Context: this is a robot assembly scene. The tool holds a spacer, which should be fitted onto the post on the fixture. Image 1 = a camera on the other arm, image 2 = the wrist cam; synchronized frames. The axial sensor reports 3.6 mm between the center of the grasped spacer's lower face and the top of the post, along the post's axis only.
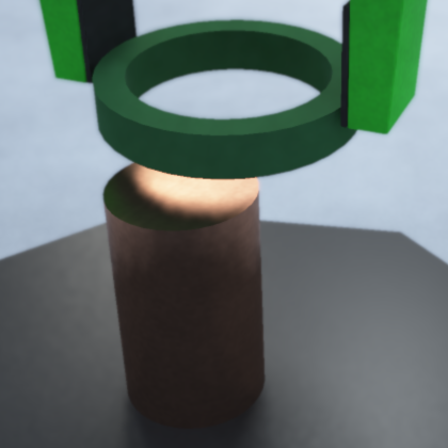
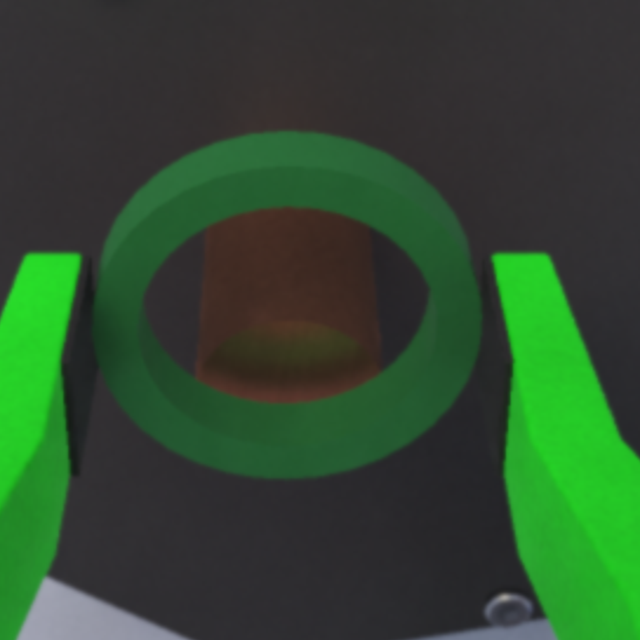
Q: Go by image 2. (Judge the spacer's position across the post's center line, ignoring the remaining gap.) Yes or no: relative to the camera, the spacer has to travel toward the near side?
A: No
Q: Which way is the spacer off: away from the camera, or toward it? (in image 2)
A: toward
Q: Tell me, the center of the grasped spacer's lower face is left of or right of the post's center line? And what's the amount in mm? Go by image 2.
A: 0 mm
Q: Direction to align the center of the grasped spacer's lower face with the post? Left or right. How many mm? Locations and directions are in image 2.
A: 0 mm
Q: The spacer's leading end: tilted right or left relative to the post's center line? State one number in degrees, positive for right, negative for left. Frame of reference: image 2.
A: -1
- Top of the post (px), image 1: [181, 188]
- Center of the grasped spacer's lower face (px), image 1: [230, 112]
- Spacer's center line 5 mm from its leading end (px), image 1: [229, 82]
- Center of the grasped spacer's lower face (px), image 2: [286, 291]
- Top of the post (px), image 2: [289, 397]
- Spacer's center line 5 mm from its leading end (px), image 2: [287, 320]
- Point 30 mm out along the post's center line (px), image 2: [292, 602]
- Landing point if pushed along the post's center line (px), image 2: [286, 271]
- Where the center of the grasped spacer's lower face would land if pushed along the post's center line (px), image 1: [231, 134]
